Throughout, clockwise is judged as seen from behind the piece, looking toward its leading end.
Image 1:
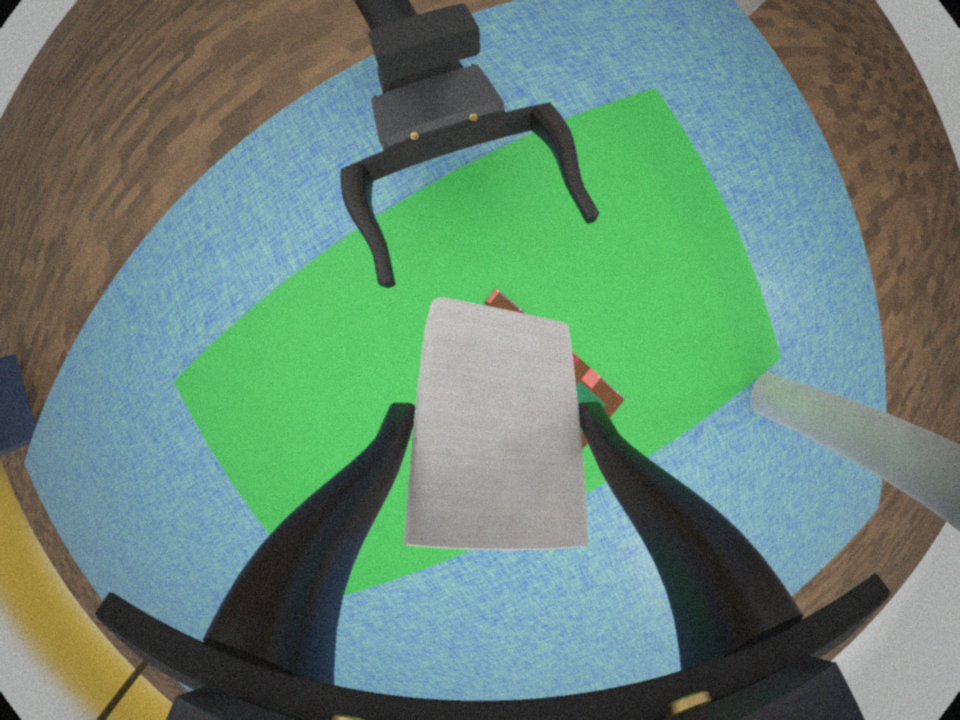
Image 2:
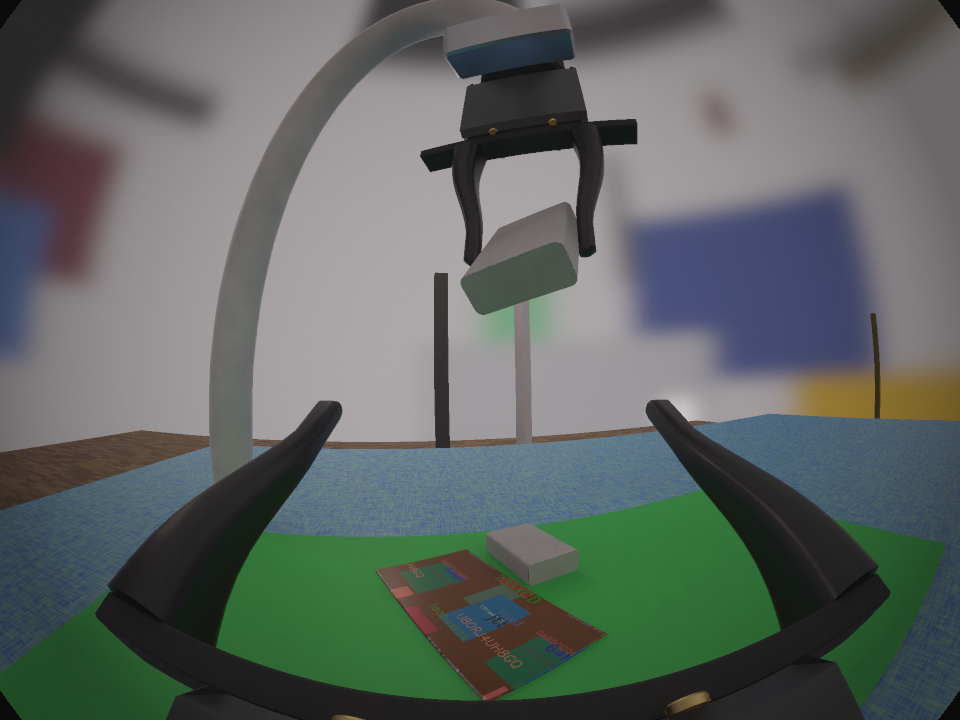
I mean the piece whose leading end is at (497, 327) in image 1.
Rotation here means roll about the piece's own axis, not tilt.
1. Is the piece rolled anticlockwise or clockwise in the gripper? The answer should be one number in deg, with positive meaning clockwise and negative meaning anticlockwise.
16
